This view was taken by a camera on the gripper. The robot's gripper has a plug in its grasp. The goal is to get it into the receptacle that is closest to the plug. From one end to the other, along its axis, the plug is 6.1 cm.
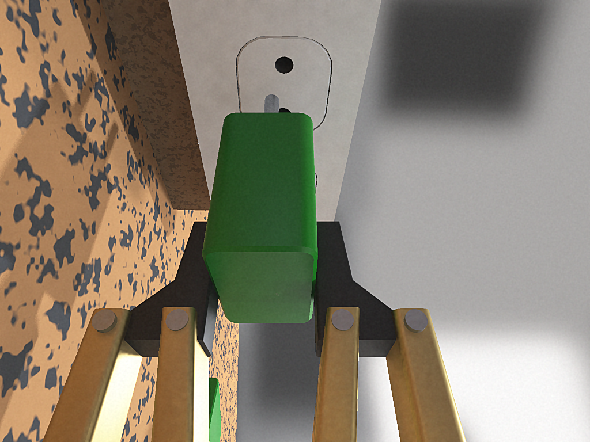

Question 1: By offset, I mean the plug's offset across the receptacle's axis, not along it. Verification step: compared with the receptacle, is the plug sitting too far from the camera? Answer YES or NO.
YES
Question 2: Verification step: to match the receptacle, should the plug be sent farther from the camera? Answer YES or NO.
NO
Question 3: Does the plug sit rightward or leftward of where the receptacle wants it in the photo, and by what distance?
Leftward, 3 mm
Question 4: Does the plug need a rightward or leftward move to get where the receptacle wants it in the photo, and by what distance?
Rightward, 3 mm
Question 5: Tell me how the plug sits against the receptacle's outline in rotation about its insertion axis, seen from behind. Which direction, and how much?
Counterclockwise, 2.5 degrees
